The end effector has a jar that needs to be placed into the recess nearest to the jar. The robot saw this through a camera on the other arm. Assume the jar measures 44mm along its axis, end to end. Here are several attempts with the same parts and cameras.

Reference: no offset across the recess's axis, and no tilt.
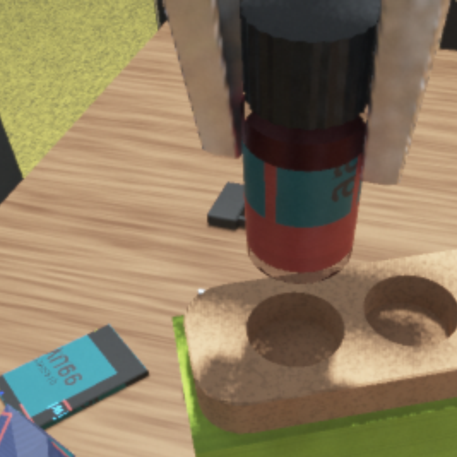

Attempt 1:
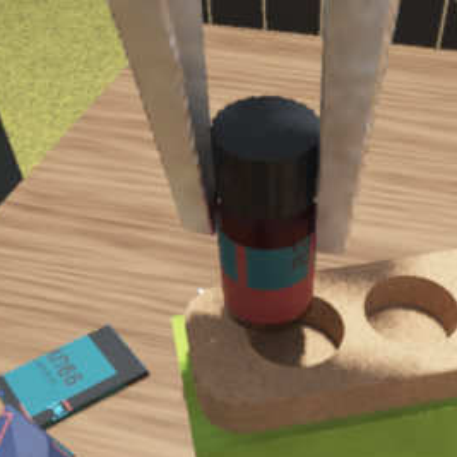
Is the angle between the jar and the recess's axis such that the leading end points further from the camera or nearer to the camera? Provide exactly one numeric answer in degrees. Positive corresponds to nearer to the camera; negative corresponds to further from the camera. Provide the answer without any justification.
0

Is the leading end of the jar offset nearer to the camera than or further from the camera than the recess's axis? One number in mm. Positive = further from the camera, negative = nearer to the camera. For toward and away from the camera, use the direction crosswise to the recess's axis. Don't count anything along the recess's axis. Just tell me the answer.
7.2

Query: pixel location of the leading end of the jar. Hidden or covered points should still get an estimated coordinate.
(268, 304)

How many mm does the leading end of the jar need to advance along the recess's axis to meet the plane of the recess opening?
0.4 mm

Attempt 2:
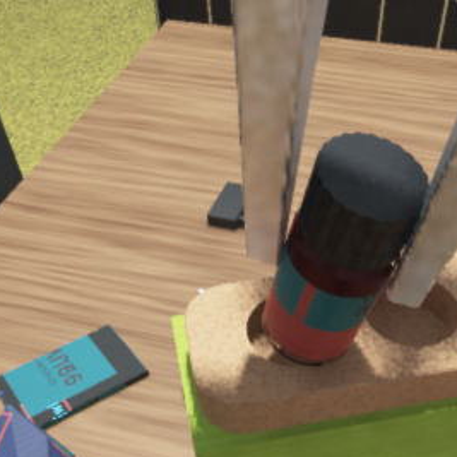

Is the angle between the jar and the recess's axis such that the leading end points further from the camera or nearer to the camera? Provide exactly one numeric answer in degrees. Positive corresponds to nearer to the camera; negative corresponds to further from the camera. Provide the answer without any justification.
-5

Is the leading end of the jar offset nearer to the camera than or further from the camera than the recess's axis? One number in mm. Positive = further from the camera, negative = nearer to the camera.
-2.9

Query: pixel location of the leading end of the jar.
(305, 331)

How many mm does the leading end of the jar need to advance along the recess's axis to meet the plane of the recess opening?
2.2 mm

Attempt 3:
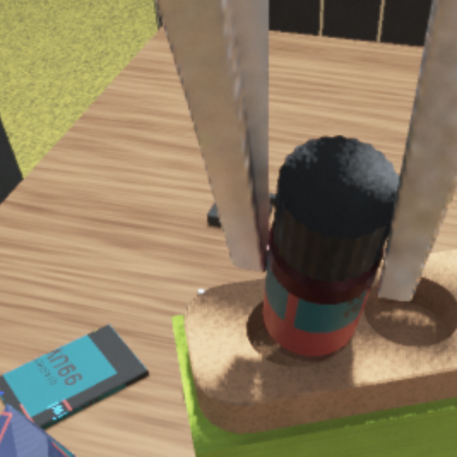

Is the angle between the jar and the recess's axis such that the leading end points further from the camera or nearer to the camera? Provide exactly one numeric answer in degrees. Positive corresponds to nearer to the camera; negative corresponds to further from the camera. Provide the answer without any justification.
-13

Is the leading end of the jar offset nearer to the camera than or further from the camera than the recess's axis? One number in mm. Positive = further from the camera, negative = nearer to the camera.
-1.4

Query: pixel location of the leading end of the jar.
(308, 323)

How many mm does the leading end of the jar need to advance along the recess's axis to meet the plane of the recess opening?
3.3 mm

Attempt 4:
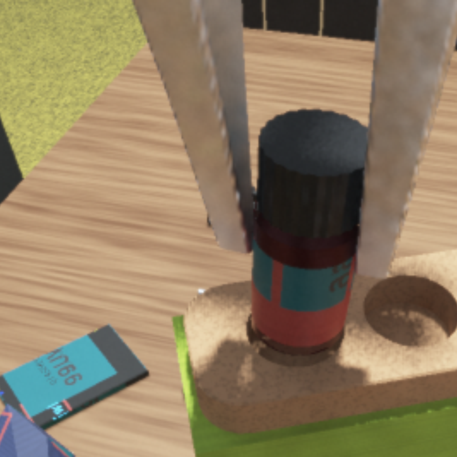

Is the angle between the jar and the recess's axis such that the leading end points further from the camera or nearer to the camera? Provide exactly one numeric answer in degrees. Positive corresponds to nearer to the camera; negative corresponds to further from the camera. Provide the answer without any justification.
2

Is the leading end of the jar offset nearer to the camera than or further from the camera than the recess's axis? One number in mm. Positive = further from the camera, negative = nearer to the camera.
-1.9

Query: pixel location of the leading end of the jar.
(296, 326)

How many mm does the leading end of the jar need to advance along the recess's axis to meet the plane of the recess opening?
2.7 mm

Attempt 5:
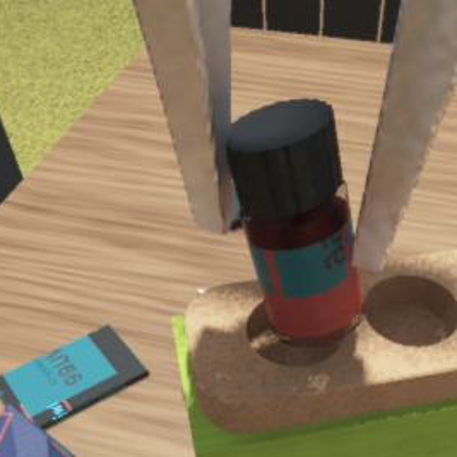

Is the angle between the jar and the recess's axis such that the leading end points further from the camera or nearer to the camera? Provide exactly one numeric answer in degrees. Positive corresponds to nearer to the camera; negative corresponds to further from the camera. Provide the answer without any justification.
9

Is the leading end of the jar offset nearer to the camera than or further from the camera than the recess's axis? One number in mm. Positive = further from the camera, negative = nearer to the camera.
-1.3

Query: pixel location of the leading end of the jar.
(318, 323)

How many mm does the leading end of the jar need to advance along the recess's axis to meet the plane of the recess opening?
3.6 mm

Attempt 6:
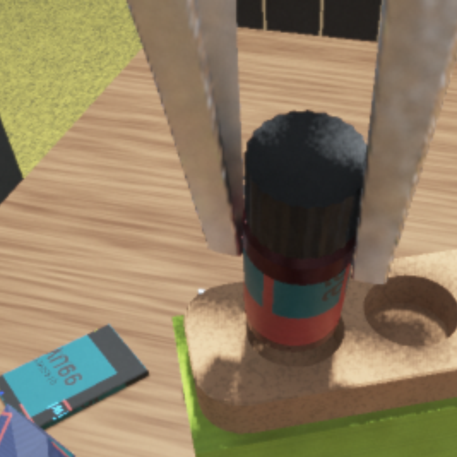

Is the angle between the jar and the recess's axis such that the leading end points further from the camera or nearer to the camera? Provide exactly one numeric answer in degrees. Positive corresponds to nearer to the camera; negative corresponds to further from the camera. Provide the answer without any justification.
-10

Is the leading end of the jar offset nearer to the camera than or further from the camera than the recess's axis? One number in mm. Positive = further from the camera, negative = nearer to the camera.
-1.8

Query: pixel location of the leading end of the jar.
(292, 315)

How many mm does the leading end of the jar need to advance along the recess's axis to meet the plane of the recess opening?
6.2 mm
